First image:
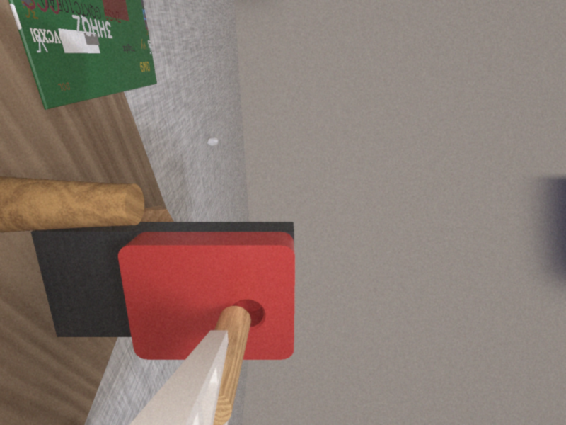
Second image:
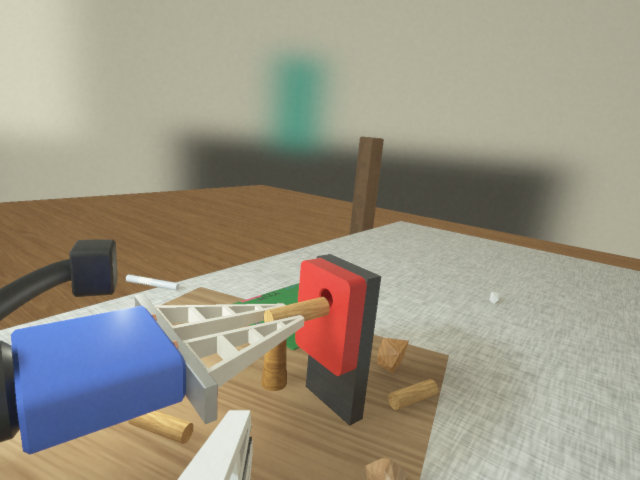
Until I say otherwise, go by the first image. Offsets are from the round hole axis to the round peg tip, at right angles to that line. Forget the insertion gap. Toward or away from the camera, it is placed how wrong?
Too far away from the camera
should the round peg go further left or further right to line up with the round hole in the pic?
further right
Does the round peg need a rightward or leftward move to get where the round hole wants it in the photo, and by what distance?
Rightward, 4.7 mm
